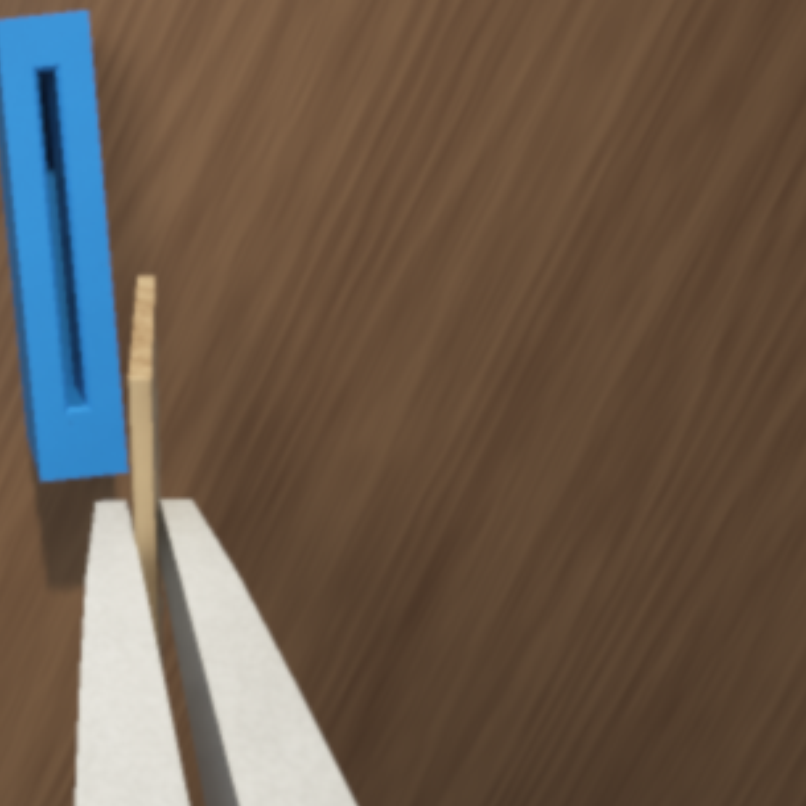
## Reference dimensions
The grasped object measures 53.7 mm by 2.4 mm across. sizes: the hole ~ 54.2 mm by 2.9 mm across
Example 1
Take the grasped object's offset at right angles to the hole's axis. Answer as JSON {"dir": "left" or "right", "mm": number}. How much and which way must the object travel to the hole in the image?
{"dir": "left", "mm": 12.3}
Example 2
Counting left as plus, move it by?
12.3 mm
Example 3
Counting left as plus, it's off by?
-12.3 mm
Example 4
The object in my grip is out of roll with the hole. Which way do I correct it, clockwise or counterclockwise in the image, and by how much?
Counterclockwise, by 2°.
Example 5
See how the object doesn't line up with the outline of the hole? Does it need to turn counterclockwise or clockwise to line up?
counterclockwise
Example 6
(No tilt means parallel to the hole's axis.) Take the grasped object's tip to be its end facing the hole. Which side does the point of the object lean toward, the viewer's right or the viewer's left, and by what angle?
The viewer's right, 13°
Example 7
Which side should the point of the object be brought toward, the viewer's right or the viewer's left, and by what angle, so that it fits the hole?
The viewer's left, 13°
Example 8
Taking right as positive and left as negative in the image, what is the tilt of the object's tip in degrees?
13°
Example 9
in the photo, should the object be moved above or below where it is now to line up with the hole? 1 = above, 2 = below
1
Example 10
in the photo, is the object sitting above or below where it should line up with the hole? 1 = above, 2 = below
2
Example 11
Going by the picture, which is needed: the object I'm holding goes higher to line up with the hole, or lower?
higher
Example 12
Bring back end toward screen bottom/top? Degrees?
Toward screen top, 10°
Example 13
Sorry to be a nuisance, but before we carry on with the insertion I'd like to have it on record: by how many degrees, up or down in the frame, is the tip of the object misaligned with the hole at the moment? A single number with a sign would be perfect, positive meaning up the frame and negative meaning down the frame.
+10°
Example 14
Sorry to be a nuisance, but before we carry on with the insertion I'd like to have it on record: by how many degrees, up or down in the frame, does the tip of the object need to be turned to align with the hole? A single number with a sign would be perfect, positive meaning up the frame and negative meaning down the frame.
-10°
